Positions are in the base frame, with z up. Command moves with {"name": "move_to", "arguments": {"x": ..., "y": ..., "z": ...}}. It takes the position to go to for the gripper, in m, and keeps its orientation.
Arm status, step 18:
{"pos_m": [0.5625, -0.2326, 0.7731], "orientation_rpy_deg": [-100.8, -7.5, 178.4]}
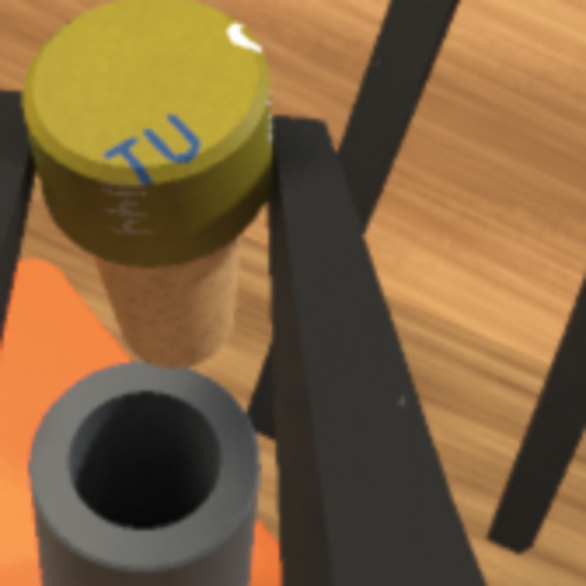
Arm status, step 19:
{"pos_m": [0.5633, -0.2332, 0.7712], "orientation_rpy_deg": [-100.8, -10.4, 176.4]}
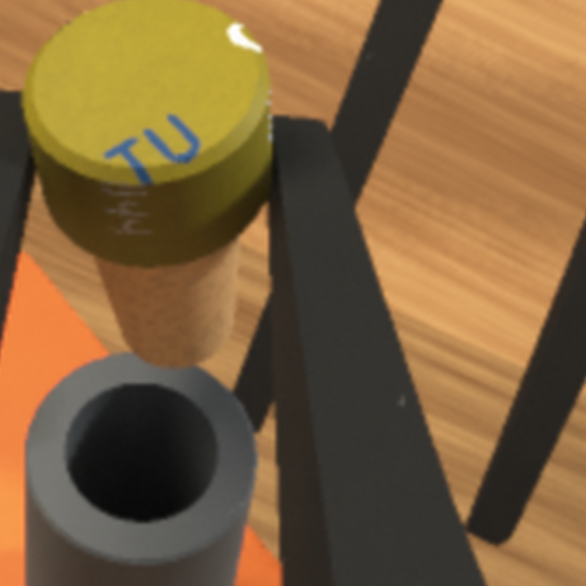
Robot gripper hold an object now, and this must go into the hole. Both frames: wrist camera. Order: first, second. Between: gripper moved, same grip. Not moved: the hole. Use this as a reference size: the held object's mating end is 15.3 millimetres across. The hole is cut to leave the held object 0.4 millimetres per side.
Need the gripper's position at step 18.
[0.5625, -0.2326, 0.7731]

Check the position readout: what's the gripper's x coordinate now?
0.5633 m
